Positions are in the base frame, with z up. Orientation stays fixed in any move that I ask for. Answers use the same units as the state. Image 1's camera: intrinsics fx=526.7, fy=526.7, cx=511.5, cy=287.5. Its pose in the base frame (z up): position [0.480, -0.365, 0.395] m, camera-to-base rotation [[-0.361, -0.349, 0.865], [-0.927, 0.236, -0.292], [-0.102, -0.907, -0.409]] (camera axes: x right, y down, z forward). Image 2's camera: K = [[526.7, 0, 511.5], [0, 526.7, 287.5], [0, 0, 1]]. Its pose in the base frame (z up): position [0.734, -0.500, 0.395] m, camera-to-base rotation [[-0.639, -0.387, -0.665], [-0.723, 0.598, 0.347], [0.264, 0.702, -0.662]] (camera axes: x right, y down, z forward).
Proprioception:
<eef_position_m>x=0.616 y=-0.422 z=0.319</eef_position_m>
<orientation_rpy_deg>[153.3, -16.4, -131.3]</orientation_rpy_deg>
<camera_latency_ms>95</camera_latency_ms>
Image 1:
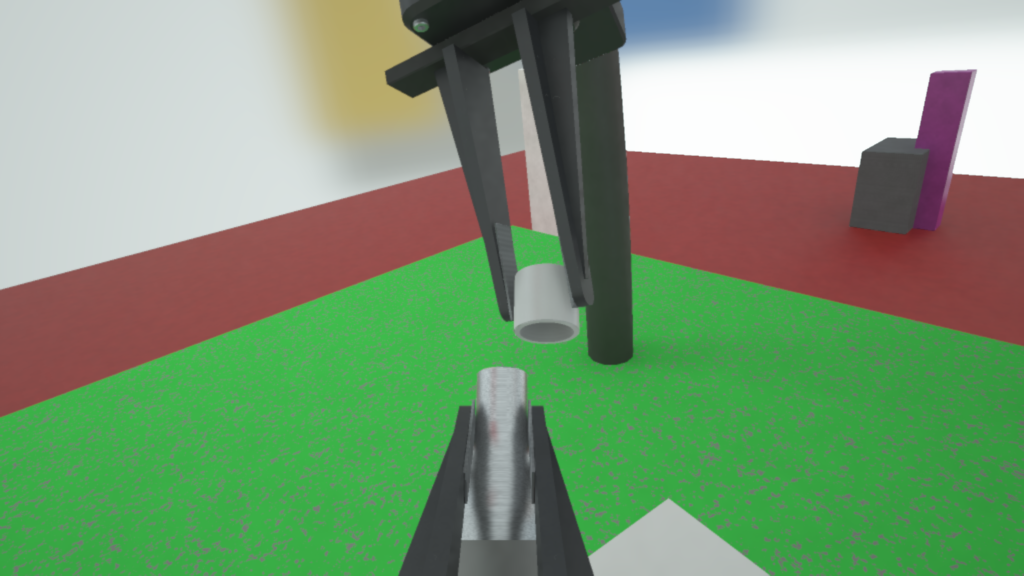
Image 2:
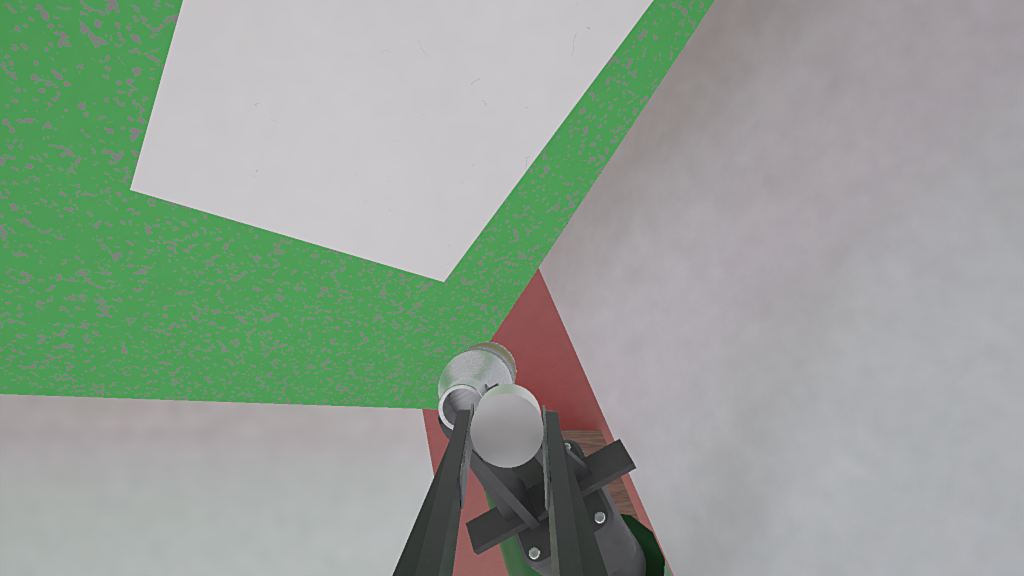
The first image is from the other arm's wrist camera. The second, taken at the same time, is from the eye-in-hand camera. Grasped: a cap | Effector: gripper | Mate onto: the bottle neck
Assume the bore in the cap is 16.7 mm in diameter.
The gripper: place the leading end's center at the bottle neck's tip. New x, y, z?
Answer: x=0.619 y=-0.407 z=0.307
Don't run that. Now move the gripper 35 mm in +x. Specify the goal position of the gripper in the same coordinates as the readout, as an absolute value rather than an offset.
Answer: x=0.651 y=-0.422 z=0.319
